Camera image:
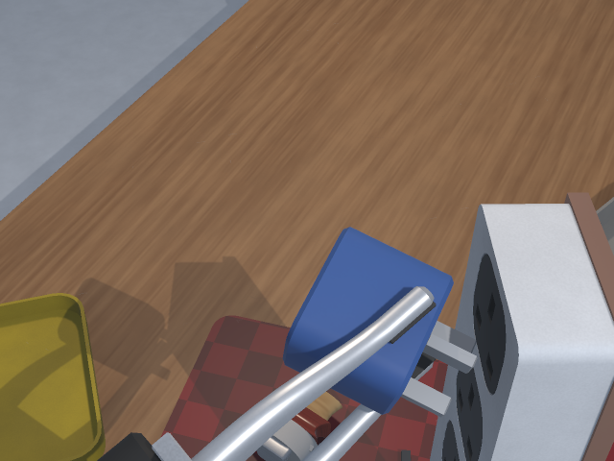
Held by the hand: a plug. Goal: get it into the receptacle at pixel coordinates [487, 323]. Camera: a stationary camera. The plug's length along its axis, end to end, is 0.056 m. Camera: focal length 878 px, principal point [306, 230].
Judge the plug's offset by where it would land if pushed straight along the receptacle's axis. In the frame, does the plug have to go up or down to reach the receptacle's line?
It has to go up in the frame.
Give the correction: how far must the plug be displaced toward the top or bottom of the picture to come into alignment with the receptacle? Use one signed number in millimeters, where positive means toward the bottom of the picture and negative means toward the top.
-15.7 mm
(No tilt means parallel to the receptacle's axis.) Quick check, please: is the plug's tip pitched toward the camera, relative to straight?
Yes
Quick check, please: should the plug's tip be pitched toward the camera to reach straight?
No
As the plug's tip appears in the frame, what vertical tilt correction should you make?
Tip tilted up
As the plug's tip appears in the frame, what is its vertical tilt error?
Tip tilted down
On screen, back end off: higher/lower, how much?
Higher, 27°
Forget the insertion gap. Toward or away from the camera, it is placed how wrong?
Too much toward the camera
